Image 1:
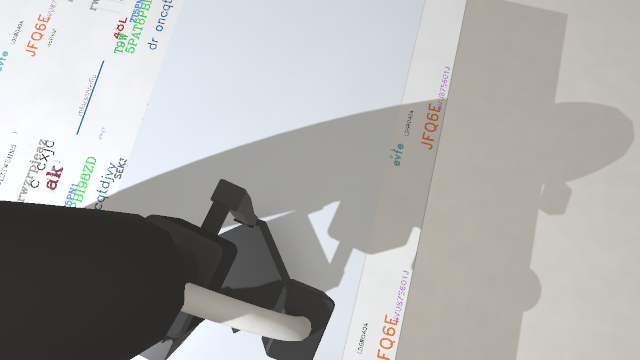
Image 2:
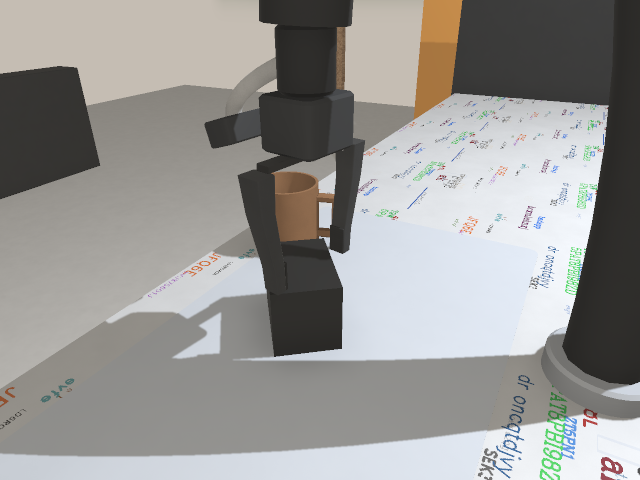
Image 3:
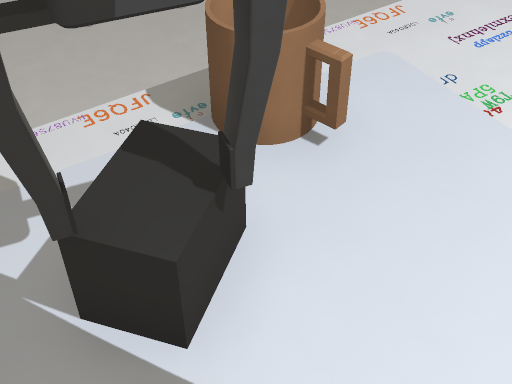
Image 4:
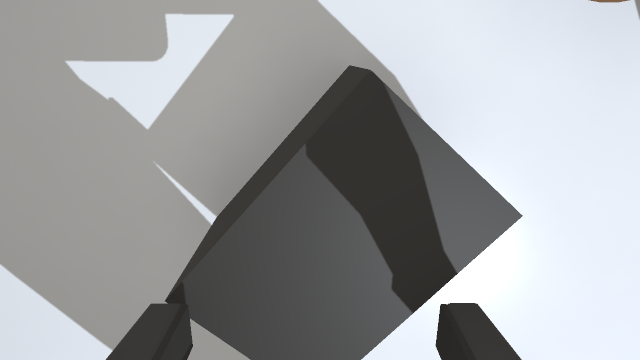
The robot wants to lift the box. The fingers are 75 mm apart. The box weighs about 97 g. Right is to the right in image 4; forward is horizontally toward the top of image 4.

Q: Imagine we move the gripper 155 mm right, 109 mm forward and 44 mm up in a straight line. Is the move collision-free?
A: Yes
